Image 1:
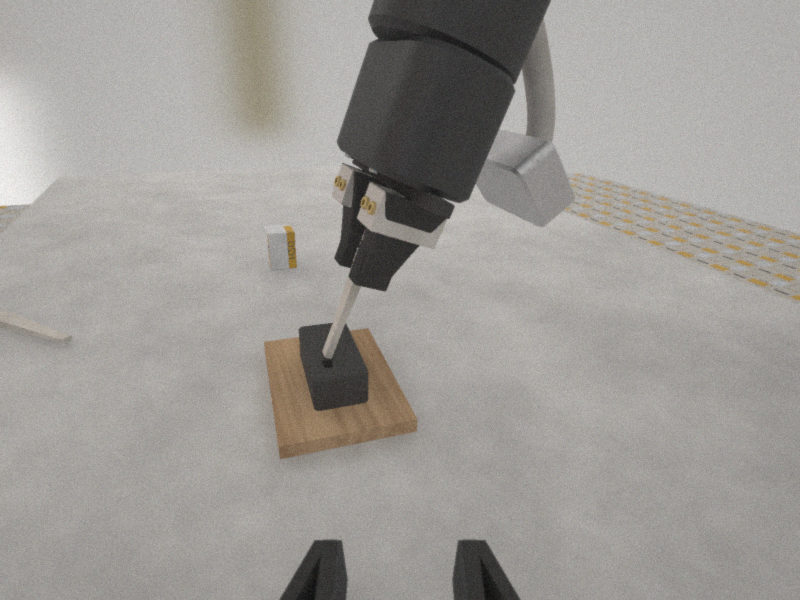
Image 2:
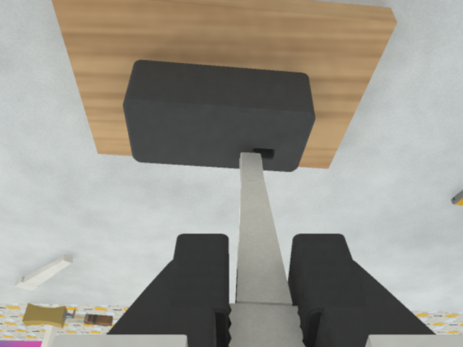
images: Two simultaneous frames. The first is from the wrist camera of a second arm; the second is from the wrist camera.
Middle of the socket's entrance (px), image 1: (328, 363)
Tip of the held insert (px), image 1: (327, 354)
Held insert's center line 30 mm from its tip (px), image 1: (346, 304)
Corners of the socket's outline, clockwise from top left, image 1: (322, 360), (331, 359), (334, 366), (324, 368)
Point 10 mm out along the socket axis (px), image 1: (327, 346)
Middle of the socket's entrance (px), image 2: (263, 154)
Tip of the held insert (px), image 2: (250, 158)
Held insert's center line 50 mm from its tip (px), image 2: (260, 277)
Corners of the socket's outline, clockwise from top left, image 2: (253, 148), (275, 150), (273, 159), (251, 158)
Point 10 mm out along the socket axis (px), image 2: (264, 178)
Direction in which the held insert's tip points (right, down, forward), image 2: [0.00, -0.53, 0.84]
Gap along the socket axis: 2.4 mm
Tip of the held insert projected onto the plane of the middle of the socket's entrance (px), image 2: (250, 152)
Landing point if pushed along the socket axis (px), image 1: (327, 358)
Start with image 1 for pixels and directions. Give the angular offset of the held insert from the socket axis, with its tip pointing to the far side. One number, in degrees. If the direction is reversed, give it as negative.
-4
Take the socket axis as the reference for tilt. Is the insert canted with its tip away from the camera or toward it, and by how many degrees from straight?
Tip toward the camera, 4°
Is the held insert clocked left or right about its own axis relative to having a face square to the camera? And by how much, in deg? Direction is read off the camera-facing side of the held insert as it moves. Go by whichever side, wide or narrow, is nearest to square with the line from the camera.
Unclear from this view: probably between 6° right and 39° right. A closer look or another angle would help.
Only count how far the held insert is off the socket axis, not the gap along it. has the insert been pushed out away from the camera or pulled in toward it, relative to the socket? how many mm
pushed out away from the camera, 4.5 mm
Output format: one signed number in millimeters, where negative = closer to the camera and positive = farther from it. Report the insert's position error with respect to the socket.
4.5
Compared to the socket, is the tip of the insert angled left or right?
Left.
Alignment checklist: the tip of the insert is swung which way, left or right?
left
